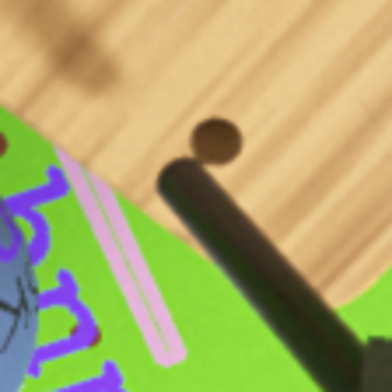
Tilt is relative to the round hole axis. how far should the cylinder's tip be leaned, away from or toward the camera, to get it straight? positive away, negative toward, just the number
+3°
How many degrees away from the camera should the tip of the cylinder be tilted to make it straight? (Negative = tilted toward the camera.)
3°
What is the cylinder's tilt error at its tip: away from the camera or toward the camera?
The tip is off by 3° toward the camera.
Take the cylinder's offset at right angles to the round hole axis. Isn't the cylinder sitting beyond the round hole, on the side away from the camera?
No
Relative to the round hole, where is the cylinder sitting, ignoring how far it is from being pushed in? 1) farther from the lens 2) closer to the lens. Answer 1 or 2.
2
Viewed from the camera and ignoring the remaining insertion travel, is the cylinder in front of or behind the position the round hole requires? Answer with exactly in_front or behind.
in_front
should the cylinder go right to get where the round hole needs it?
yes
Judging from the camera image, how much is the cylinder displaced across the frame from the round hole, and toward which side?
3.3 mm toward the left
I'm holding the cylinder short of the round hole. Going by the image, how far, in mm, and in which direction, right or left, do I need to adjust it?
3.3 mm, right
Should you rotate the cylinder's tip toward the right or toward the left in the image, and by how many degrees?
Toward the right, 22°
